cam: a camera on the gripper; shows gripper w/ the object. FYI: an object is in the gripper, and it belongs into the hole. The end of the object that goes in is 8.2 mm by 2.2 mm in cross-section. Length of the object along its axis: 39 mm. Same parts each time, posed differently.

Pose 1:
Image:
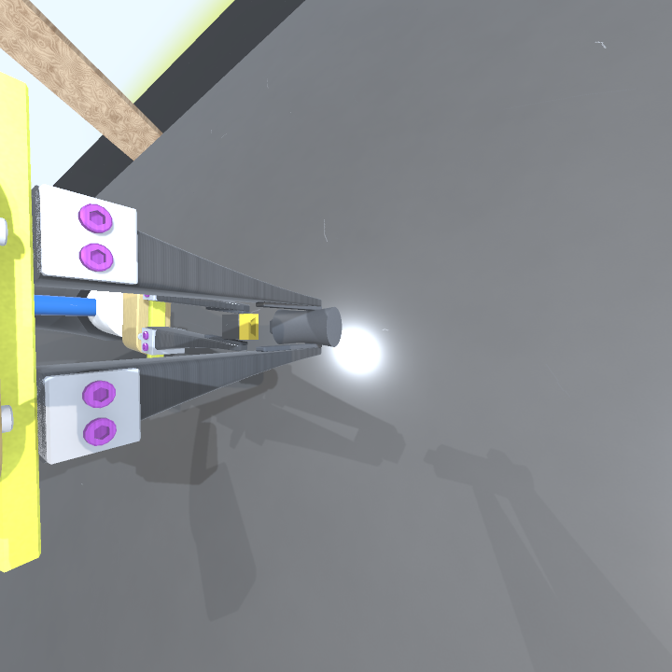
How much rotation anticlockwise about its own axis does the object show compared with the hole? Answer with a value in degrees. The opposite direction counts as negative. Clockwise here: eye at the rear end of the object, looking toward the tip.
0

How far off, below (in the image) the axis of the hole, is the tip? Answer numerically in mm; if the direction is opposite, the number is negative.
0

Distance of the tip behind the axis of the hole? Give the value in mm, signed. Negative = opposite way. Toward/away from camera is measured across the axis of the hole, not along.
0

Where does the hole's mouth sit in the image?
[253, 326]

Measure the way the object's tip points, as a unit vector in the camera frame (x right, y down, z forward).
[-0.80, -0.02, 0.60]

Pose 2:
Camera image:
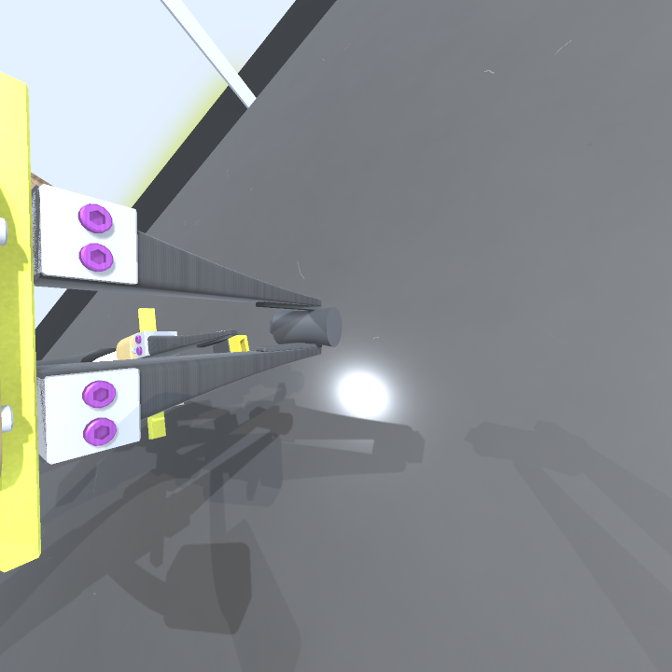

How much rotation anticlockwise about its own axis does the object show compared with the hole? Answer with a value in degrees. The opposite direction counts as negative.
+1

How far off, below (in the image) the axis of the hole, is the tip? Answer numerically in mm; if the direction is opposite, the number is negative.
-4

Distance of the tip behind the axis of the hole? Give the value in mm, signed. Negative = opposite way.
+2

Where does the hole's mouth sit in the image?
[243, 347]

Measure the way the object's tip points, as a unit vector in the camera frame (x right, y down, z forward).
[-0.80, -0.02, 0.60]

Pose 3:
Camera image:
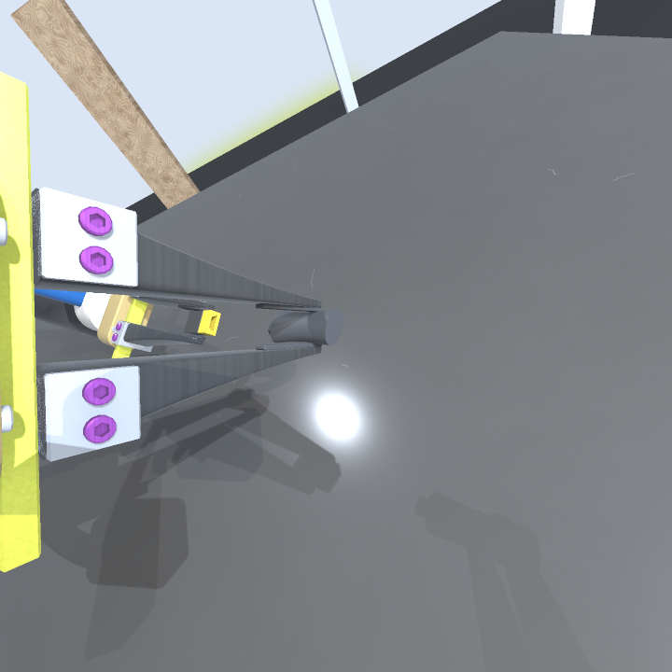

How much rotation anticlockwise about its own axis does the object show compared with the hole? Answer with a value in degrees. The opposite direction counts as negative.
-15

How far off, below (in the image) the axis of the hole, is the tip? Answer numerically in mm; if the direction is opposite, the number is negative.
+2

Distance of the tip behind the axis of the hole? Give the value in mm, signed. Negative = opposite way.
+4

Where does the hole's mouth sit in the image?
[213, 323]

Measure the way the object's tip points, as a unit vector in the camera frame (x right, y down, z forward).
[-0.80, -0.02, 0.60]

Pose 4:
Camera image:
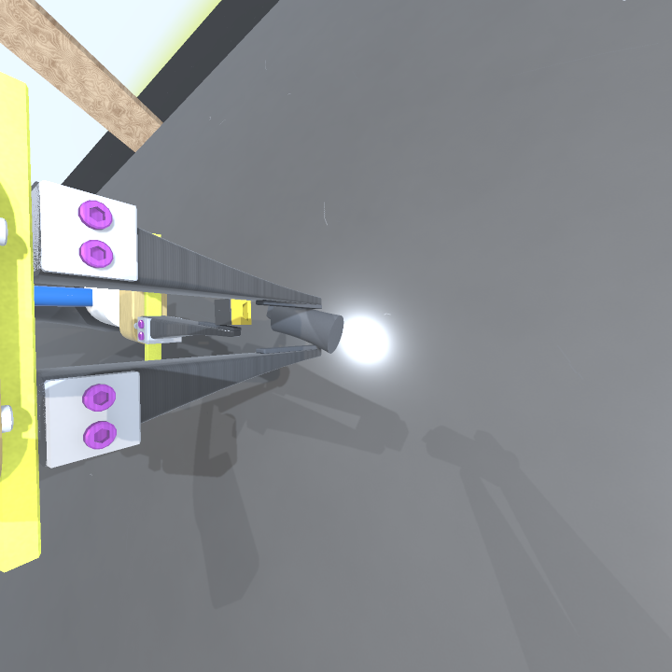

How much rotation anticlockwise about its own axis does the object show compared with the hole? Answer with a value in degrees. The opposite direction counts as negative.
-2

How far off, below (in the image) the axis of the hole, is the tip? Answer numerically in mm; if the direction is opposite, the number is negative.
0

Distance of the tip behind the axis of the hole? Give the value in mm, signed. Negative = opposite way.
+4

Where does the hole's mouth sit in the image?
[245, 311]

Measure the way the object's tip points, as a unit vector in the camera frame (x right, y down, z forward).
[-0.82, -0.31, 0.48]

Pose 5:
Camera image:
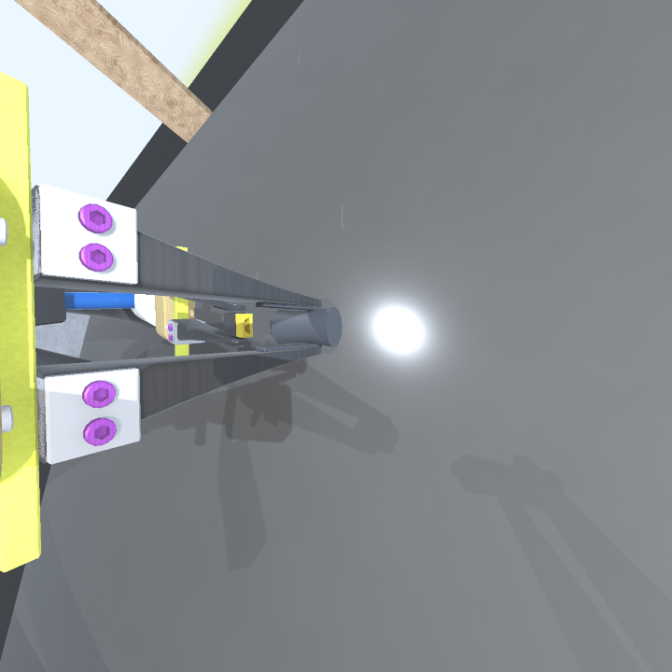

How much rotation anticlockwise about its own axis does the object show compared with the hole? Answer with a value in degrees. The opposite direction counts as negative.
-4

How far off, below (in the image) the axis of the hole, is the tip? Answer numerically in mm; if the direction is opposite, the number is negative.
-1

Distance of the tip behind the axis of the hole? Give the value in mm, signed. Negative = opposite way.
-3

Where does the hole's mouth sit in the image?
[247, 325]

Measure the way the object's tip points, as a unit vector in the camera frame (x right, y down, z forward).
[-0.80, -0.02, 0.60]

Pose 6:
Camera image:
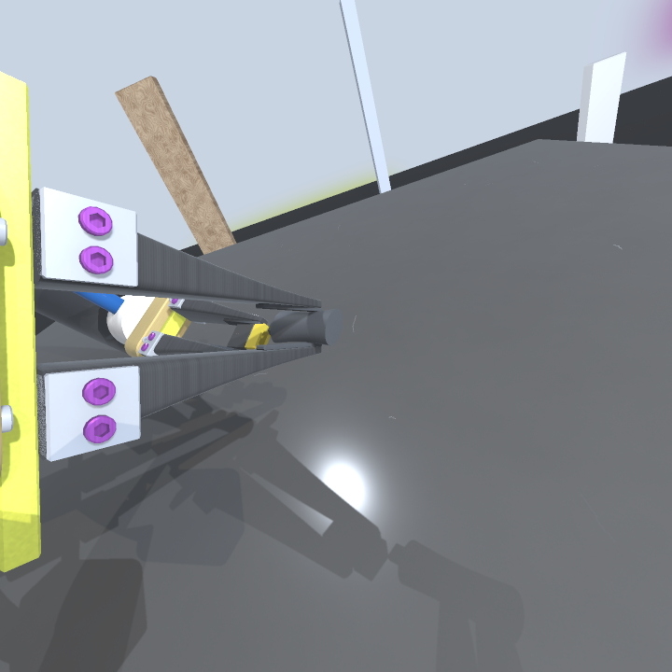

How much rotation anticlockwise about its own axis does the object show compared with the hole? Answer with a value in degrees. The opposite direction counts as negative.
-1

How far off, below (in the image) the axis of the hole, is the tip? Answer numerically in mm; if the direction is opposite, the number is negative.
-6

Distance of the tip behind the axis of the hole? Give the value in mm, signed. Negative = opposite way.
+3

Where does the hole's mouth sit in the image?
[263, 338]

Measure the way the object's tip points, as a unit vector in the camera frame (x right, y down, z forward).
[-0.80, -0.02, 0.60]

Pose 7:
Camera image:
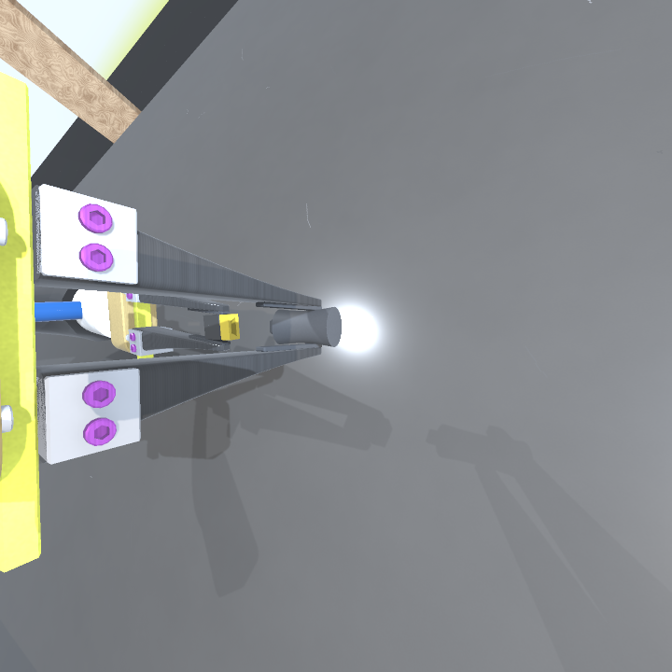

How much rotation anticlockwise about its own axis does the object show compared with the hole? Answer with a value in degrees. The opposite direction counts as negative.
-5

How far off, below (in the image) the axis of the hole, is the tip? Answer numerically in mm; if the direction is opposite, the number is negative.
0

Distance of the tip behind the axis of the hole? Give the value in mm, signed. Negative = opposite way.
+5

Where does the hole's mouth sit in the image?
[234, 326]

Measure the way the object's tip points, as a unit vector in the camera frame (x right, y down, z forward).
[-0.80, -0.02, 0.60]

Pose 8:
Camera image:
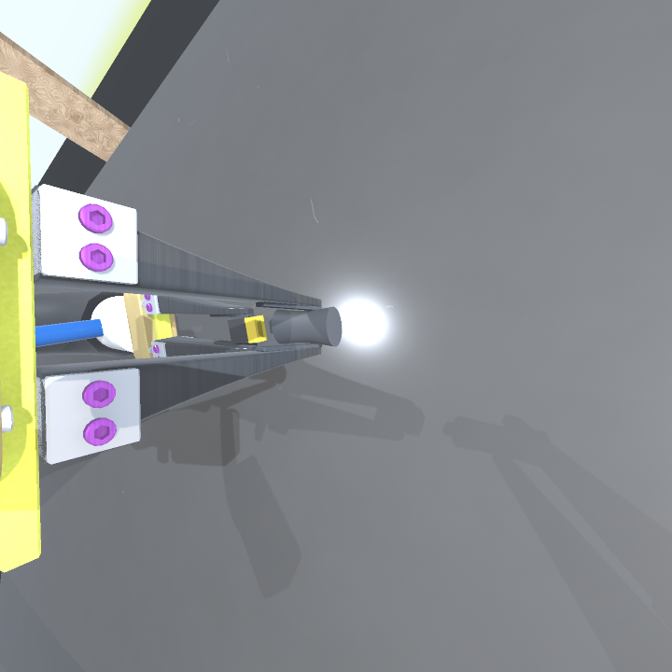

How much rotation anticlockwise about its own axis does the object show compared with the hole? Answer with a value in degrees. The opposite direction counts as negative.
0

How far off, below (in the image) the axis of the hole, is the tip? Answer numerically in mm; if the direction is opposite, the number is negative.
0

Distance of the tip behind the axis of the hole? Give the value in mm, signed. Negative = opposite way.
-3

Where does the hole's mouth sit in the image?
[260, 328]

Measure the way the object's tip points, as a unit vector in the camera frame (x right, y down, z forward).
[-0.80, -0.02, 0.60]
